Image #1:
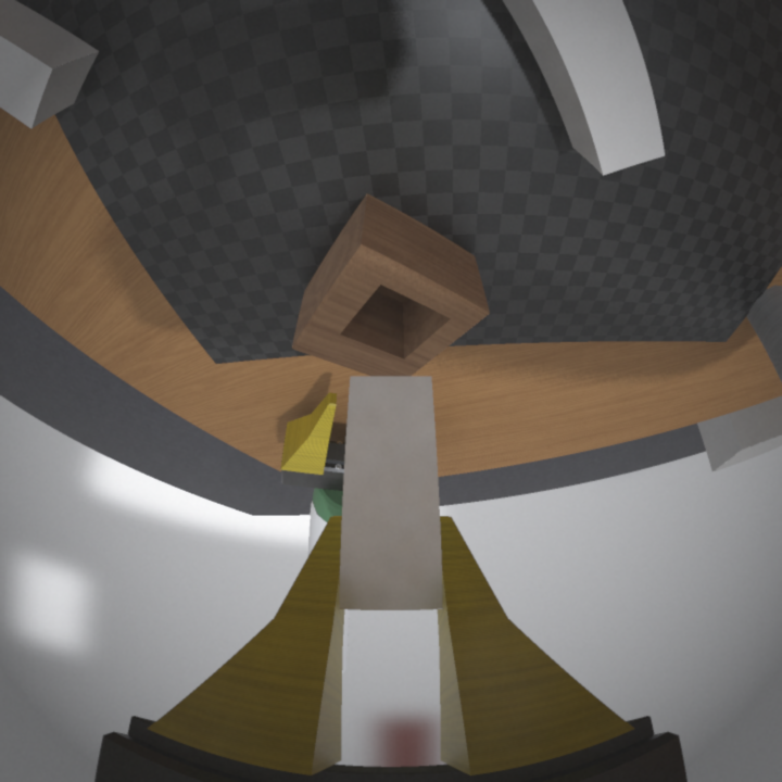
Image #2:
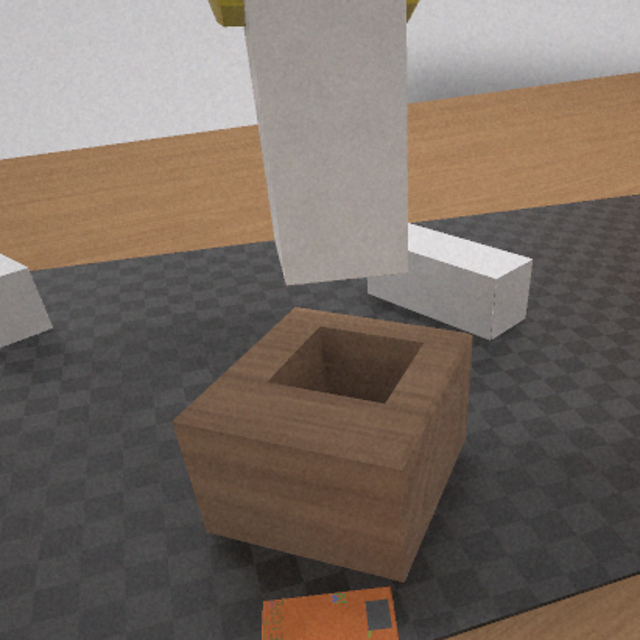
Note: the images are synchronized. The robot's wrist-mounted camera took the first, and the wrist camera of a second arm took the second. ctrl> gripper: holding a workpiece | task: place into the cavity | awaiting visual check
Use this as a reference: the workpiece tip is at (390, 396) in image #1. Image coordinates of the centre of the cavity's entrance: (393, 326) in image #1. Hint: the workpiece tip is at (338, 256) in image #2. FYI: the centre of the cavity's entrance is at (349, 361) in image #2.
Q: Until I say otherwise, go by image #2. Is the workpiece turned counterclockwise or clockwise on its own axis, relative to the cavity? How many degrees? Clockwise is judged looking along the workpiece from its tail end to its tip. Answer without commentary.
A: counterclockwise, 33 deg
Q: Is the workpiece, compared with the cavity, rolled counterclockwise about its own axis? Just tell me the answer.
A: yes
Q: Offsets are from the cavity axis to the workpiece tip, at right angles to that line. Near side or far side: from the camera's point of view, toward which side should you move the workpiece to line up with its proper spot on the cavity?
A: Far side
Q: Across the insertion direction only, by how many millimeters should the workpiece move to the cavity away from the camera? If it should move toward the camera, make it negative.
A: +3.9 mm
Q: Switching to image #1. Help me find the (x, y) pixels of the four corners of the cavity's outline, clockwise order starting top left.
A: (380, 284), (450, 318), (404, 359), (339, 334)
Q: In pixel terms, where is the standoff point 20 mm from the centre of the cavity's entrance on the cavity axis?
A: (394, 369)
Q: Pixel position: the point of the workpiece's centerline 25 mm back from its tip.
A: (390, 465)
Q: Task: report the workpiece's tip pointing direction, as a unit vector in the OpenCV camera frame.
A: [0.00, -0.86, 0.52]
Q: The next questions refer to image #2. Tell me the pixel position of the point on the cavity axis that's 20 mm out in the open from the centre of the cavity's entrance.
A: (343, 287)
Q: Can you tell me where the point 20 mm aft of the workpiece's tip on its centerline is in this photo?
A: (330, 158)
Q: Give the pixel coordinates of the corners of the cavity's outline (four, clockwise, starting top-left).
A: (319, 326), (424, 342), (385, 403), (266, 382)
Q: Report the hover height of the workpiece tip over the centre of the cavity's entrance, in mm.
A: 28.8 mm
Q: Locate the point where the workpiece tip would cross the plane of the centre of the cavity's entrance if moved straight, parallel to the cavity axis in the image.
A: (347, 369)
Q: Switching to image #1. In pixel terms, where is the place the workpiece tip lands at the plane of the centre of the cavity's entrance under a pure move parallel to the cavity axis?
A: (390, 332)
